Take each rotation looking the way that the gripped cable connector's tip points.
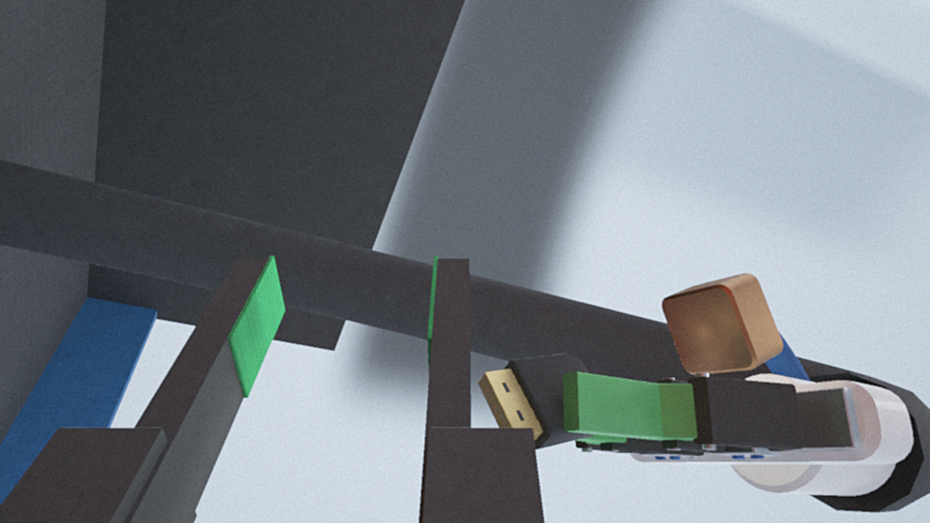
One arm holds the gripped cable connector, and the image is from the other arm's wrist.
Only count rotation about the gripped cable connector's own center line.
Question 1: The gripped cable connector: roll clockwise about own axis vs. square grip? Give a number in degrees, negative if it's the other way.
+28
